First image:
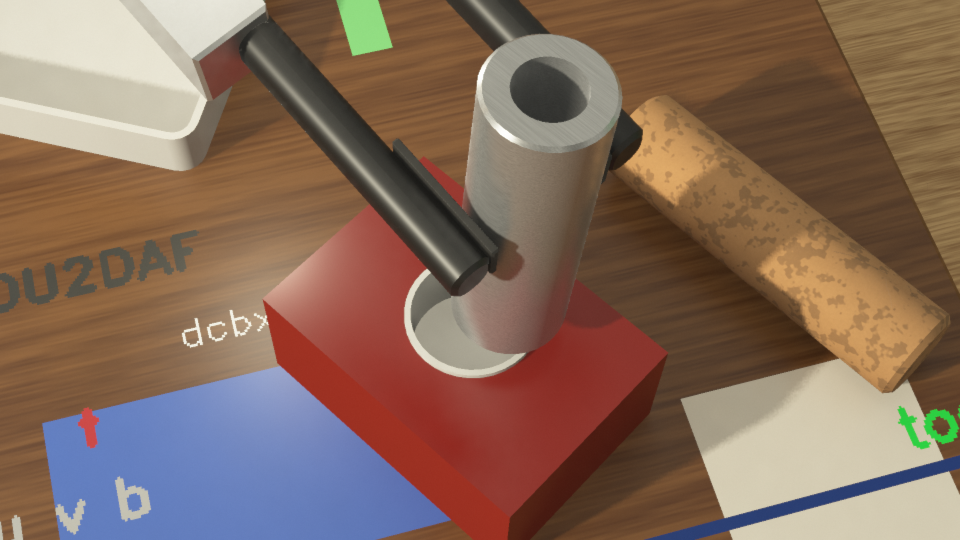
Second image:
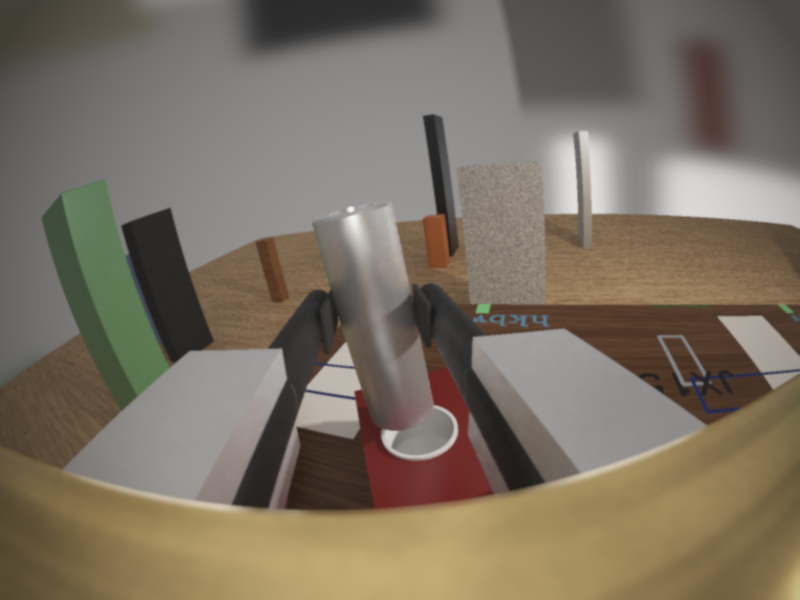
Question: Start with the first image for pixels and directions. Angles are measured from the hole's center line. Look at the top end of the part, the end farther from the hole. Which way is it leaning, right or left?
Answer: Right
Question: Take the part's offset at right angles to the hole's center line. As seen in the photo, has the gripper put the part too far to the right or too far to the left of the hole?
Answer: It has put it too far to the right.
